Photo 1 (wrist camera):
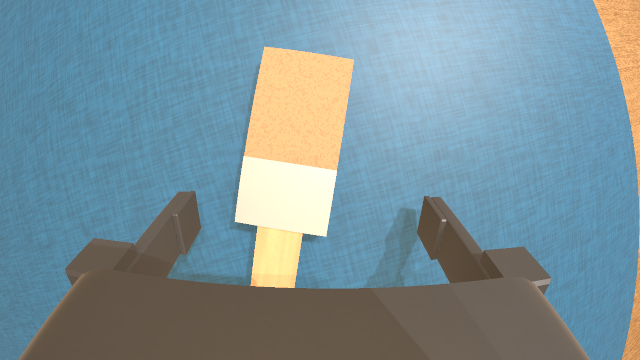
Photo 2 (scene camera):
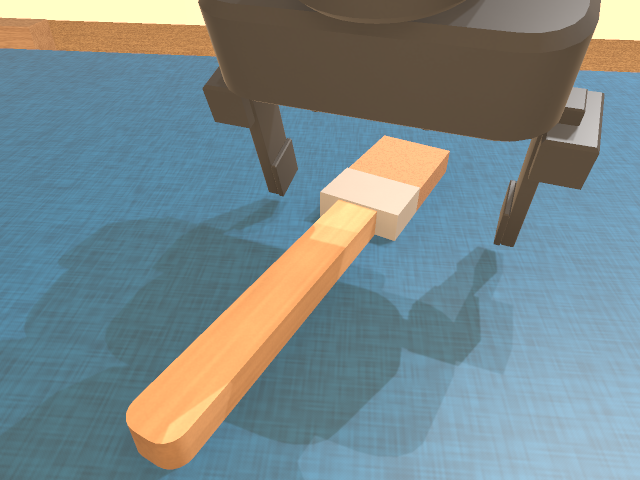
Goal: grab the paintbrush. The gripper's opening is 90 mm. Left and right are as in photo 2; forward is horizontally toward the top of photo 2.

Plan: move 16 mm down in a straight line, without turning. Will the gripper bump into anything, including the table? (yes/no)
yes
